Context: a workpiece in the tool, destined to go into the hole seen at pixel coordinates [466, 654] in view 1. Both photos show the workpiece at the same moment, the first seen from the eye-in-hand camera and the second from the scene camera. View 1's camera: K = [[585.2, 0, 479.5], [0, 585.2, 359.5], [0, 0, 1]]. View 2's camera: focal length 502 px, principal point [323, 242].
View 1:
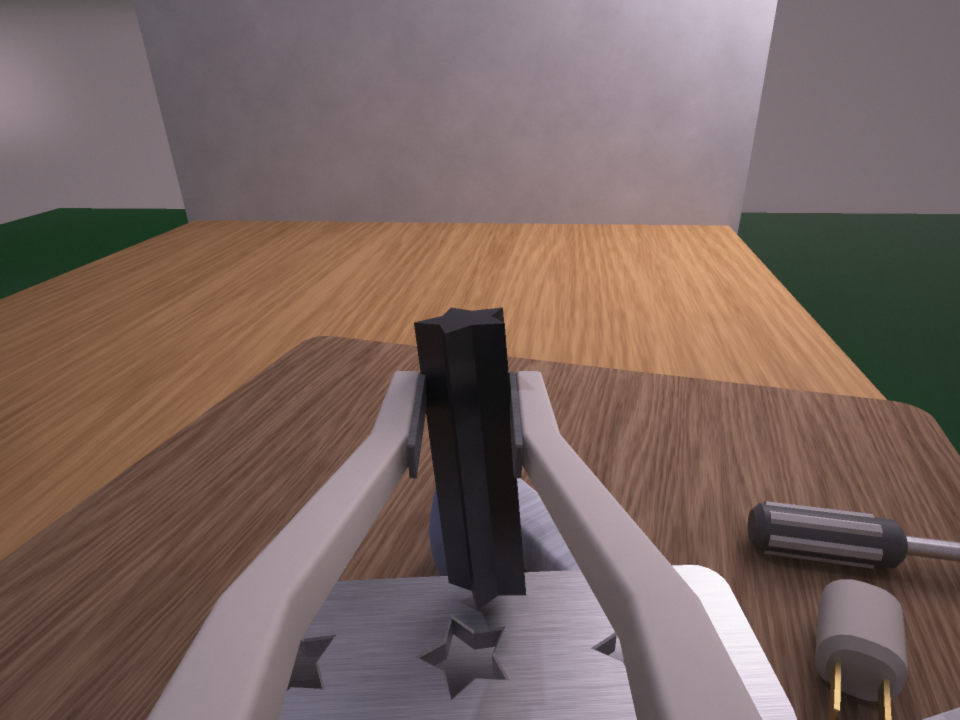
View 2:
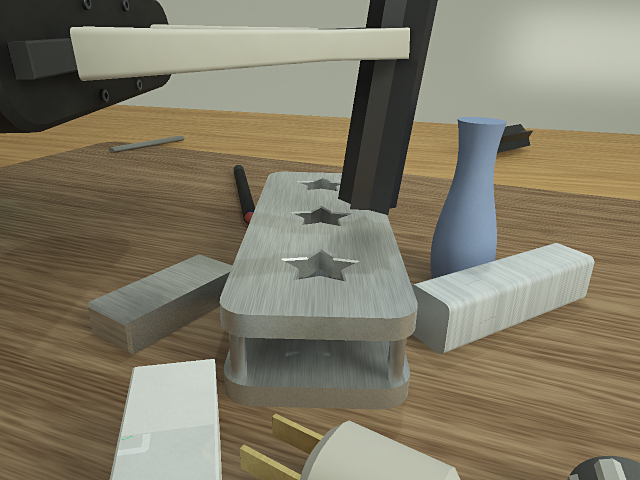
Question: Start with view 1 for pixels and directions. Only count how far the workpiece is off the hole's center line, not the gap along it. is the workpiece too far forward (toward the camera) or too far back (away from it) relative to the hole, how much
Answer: too far back, 19.4 mm
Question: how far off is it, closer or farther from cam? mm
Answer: farther, 19.4 mm
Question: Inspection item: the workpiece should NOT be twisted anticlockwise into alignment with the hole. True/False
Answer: False
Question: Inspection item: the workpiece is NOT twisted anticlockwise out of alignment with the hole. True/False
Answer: True
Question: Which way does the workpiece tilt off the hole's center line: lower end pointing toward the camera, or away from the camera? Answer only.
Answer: Toward
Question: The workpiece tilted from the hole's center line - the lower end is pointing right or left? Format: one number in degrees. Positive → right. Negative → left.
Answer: +3
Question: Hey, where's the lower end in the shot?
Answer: [490, 580]
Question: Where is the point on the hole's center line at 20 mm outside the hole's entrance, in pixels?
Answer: [463, 605]
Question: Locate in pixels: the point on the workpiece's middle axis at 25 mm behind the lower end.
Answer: [483, 512]
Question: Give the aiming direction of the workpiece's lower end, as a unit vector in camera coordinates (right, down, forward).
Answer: [0.09, 0.94, 0.34]
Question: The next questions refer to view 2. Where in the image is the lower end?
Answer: [367, 205]
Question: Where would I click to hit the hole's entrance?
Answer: [320, 216]
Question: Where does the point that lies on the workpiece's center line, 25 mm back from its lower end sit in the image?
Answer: [378, 146]
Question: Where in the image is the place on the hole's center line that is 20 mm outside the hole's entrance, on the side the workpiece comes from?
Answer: [322, 172]
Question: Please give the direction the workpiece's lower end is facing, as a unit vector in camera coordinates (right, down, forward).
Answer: [-0.15, 0.93, 0.32]
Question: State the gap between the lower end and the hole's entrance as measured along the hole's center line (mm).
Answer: 8.2
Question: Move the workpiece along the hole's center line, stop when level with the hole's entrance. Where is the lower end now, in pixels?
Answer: [366, 223]
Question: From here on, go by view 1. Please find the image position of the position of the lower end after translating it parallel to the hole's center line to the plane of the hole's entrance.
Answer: [491, 598]
